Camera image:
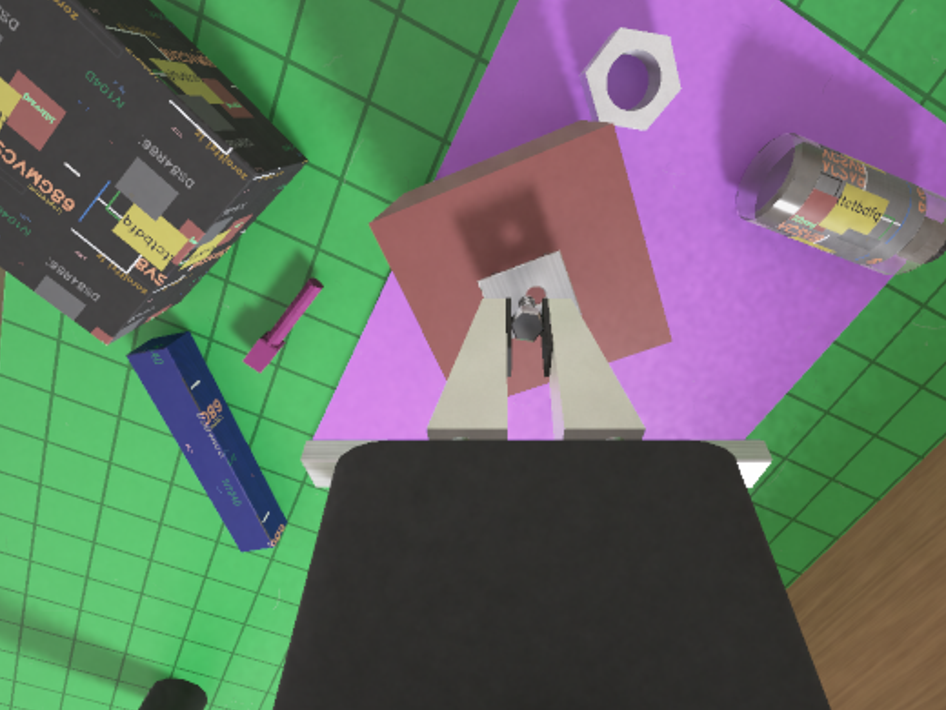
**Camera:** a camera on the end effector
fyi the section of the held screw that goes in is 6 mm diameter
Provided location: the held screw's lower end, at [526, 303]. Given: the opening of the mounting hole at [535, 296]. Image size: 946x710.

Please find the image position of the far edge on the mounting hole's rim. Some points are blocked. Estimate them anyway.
[537, 305]

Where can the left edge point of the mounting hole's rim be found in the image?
[526, 297]

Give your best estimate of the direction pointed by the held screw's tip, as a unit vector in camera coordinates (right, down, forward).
[0.05, -0.32, 0.95]

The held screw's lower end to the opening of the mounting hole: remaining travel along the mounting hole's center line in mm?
17 mm

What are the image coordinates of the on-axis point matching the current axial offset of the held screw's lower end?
[539, 312]

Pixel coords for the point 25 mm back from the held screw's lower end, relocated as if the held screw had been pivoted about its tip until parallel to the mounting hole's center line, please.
[531, 332]

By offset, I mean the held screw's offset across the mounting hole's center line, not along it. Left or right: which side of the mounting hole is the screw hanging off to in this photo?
left

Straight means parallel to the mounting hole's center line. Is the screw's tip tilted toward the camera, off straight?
No.

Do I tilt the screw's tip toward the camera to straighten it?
Yes.

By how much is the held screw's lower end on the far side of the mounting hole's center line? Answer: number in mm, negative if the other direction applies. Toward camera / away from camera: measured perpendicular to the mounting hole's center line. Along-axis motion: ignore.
-4

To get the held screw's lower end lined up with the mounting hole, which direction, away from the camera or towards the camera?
away
